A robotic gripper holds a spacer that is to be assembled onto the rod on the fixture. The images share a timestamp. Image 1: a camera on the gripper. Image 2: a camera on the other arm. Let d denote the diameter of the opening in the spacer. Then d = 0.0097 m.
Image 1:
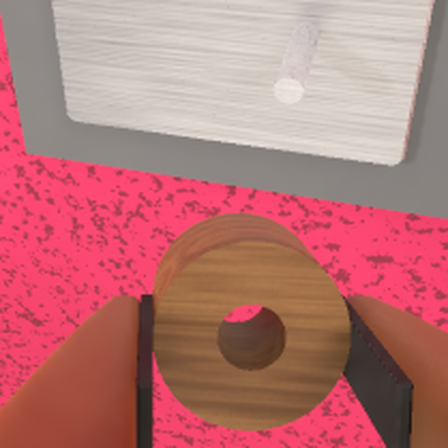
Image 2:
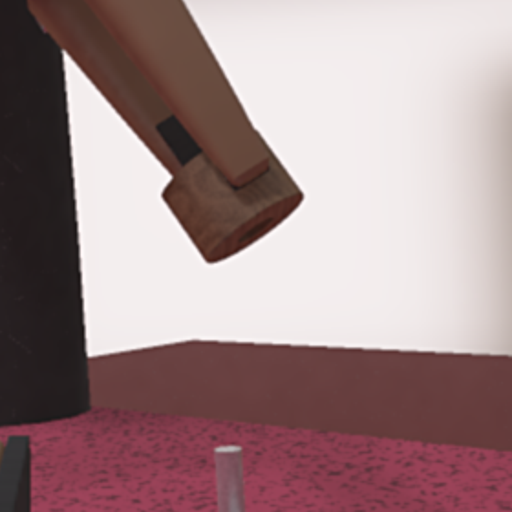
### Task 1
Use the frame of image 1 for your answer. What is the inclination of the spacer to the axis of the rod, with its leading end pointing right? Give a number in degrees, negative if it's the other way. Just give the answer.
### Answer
-11
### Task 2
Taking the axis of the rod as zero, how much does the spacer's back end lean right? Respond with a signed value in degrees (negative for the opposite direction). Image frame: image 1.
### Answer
+11
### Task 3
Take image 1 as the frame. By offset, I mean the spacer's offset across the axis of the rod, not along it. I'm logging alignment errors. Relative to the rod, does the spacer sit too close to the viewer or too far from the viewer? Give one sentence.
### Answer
It sits too far from the viewer.
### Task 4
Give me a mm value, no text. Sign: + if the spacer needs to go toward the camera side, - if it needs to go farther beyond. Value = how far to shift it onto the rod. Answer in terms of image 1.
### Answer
9.5
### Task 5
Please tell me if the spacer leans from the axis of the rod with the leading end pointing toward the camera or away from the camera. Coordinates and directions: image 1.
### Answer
Away
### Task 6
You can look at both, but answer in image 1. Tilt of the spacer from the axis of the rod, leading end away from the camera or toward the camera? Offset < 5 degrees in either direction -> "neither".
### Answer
Away
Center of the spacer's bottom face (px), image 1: (236, 294)
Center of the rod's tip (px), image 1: (288, 90)
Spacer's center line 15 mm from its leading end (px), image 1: (248, 327)
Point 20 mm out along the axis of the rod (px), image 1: (270, 144)
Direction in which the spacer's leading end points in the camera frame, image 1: [0.00, -0.13, 0.99]
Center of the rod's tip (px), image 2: (228, 449)
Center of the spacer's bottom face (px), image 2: (255, 229)
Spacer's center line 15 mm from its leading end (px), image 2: (219, 178)
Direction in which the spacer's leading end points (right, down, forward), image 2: [0.54, 0.79, -0.27]
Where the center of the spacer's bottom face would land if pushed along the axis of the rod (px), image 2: (269, 445)
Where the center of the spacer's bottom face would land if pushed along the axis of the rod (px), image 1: (286, 129)
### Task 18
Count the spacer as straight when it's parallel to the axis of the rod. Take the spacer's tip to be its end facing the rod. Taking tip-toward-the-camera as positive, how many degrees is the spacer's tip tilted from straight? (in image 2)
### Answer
15 degrees
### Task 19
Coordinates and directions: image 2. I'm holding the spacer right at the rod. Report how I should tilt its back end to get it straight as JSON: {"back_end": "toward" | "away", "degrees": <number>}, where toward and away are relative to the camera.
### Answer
{"back_end": "toward", "degrees": 15}
